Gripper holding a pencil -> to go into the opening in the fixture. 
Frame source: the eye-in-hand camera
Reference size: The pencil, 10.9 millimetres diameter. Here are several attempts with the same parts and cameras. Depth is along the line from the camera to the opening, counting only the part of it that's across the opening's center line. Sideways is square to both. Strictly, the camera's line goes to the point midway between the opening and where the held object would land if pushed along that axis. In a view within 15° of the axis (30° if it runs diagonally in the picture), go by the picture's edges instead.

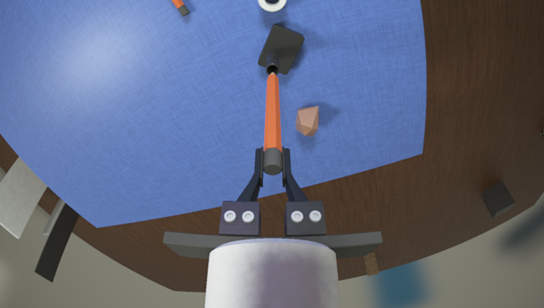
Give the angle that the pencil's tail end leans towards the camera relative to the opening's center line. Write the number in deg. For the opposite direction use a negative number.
0.0

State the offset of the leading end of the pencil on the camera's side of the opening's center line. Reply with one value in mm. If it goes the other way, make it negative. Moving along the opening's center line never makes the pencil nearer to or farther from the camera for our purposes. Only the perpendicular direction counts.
0.0

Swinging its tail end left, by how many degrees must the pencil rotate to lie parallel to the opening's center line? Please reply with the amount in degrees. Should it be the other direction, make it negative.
0.0
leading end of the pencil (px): (272, 72)
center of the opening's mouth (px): (272, 70)

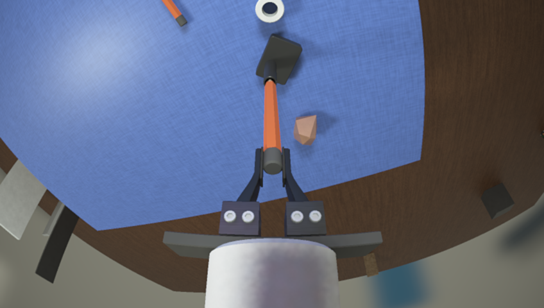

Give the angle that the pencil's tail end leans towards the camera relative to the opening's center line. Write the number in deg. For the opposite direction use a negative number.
4.0

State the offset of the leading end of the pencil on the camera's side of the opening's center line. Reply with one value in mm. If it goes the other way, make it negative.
3.9

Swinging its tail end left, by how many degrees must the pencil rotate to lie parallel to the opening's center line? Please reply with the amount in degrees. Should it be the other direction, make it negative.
1.1
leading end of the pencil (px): (270, 79)
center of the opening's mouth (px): (270, 82)

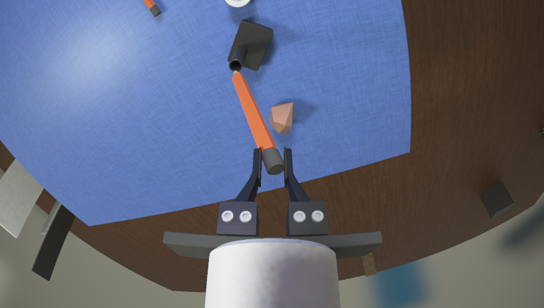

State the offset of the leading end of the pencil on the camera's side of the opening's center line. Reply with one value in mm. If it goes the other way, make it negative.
-1.8

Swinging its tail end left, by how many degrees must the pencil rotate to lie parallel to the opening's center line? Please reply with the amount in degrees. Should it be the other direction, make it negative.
16.7
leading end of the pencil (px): (234, 70)
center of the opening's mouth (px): (235, 65)

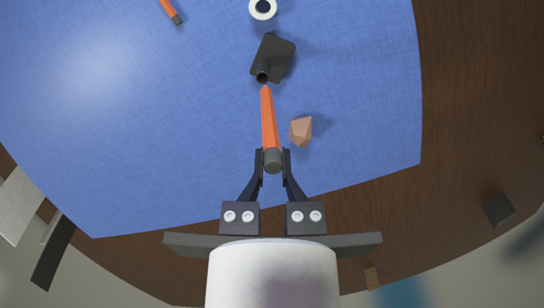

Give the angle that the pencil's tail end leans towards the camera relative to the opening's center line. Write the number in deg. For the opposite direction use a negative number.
3.2

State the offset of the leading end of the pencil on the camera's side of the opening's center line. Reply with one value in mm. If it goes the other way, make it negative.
-7.6

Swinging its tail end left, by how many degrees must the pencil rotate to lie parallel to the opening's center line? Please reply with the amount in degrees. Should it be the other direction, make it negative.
3.2
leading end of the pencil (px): (265, 85)
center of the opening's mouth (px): (262, 77)
